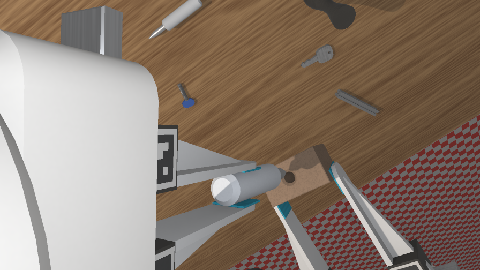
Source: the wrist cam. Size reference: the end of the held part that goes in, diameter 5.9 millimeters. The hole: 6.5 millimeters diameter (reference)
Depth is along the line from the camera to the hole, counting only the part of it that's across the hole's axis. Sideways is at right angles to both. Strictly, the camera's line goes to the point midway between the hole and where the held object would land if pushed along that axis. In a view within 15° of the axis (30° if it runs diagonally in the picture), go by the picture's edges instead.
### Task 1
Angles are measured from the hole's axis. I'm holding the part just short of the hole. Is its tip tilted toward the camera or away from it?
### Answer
Away from the camera.
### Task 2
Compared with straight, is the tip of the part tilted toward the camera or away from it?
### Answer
The tip is tilted 3° away from the camera.
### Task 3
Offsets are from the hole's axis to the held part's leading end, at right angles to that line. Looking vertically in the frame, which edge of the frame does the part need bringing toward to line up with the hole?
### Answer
The bottom edge
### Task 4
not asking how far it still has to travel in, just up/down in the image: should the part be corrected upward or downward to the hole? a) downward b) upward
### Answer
a
